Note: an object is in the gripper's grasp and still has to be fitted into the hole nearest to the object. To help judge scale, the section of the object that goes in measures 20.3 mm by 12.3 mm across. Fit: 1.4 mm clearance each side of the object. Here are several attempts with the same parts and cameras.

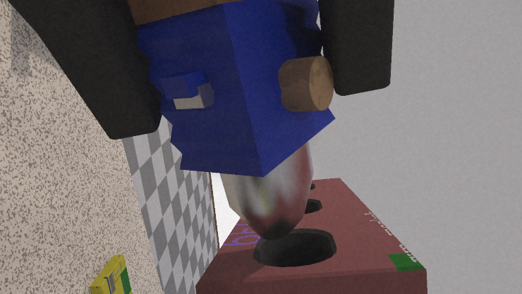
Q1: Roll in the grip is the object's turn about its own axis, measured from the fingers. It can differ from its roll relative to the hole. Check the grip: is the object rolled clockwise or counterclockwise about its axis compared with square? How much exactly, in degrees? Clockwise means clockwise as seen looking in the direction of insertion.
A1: Clockwise, 32°

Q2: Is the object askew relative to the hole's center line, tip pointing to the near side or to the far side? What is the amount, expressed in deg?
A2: Far side, 18°

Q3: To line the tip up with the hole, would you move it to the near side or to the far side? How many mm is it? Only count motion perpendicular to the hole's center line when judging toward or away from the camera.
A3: Far side, 2.5 mm

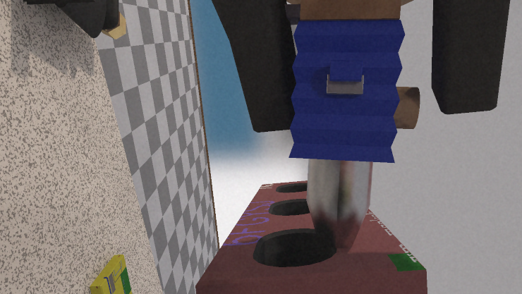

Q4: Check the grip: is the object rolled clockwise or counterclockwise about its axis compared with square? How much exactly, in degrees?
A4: Counterclockwise, 6°

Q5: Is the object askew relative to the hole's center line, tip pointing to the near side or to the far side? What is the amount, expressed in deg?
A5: 0°

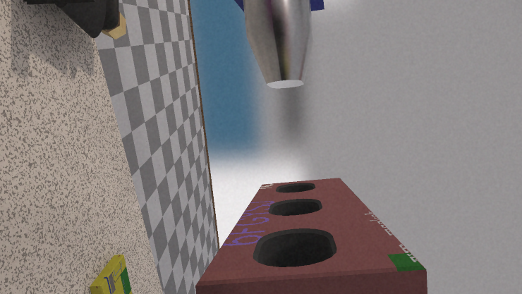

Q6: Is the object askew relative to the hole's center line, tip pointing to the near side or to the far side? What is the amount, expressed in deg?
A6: 0°

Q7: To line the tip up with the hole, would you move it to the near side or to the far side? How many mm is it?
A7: Near side, 2.1 mm

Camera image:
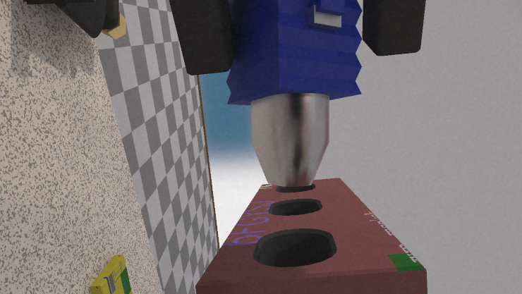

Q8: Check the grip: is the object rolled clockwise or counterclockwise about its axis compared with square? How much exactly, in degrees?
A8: Counterclockwise, 31°

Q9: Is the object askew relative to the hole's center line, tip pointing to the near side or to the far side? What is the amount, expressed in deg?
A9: Near side, 2°

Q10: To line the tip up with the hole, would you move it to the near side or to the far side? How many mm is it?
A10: Near side, 1.9 mm

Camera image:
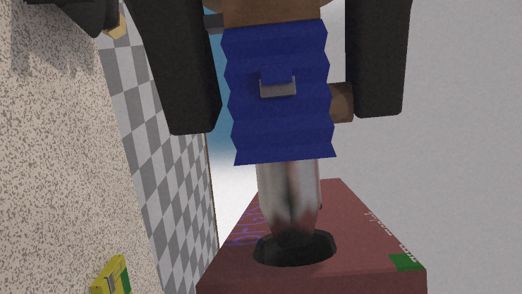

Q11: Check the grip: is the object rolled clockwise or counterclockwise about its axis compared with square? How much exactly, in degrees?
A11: 0°

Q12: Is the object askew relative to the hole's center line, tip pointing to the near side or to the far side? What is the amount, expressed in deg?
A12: 0°

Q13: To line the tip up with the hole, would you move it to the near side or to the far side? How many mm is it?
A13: 0.0 mm
